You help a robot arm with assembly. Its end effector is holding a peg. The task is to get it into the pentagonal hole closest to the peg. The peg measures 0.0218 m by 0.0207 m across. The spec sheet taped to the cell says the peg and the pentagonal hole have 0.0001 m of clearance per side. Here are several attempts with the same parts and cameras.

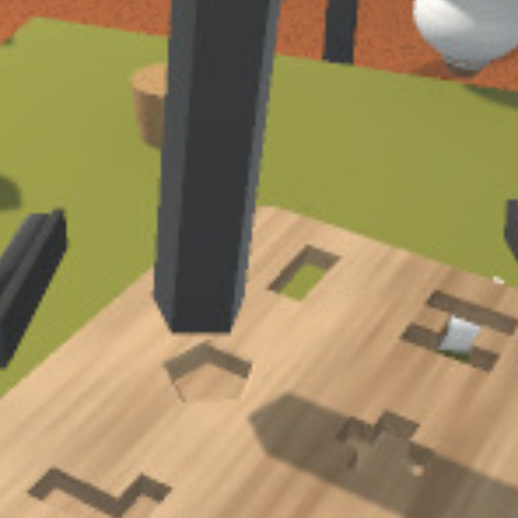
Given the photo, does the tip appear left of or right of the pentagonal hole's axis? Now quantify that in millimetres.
3.1 mm left

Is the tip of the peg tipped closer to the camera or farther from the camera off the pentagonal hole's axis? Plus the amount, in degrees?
2° farther

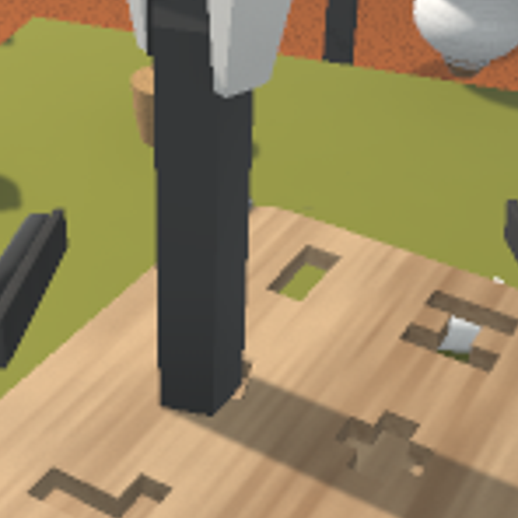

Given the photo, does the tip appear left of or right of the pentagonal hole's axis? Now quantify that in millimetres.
3.5 mm left

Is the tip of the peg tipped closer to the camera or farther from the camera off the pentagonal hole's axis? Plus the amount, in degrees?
0°

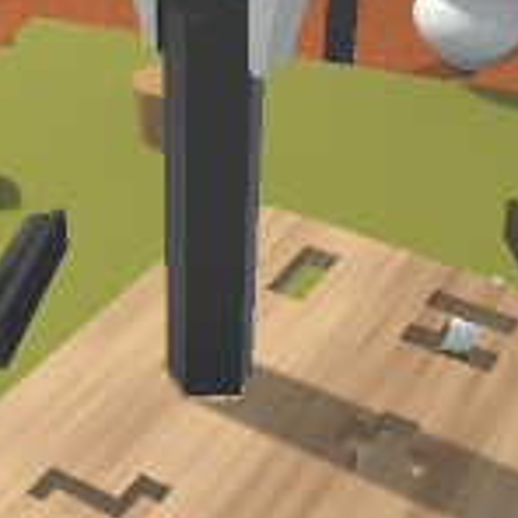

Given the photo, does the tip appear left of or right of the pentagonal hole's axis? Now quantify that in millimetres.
0.0 mm

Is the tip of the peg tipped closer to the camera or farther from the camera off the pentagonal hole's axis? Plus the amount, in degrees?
0°

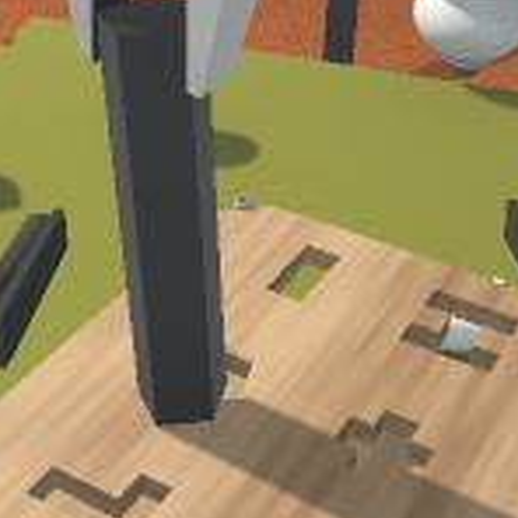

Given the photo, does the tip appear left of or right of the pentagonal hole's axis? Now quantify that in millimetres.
6.7 mm left

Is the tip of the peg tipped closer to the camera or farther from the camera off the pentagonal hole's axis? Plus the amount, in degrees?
1° closer

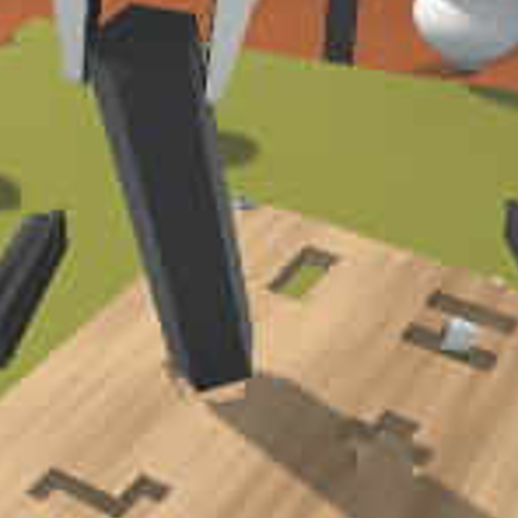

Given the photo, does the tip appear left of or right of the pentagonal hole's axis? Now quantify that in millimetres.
0.9 mm right

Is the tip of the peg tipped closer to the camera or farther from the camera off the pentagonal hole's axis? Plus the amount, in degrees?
14° farther

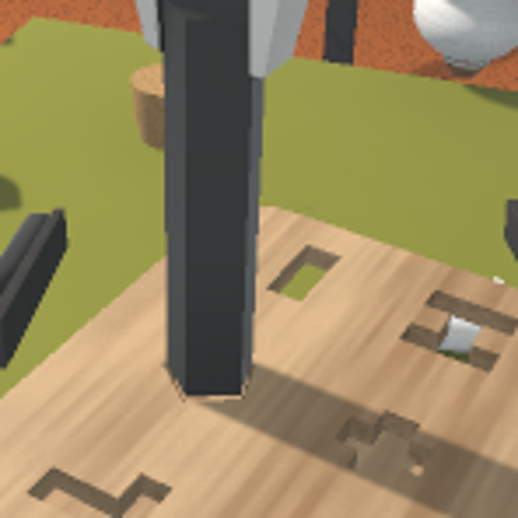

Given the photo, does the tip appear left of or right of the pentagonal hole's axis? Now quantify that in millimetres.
0.0 mm

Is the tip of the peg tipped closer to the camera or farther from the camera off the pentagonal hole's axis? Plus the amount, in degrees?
0°

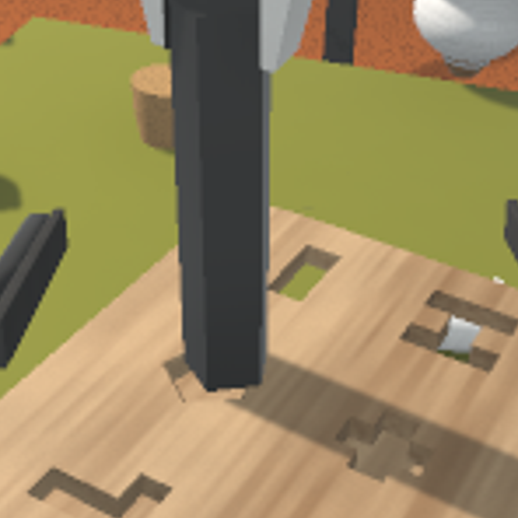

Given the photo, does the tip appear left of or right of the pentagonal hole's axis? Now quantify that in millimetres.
4.3 mm right

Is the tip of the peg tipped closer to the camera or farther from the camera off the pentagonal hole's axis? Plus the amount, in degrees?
0°

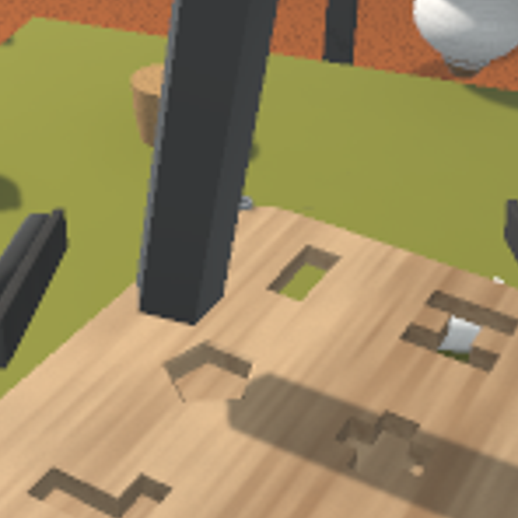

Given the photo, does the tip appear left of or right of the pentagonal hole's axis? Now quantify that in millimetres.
8.6 mm left

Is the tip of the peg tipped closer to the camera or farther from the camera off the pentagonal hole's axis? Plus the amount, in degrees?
1° farther
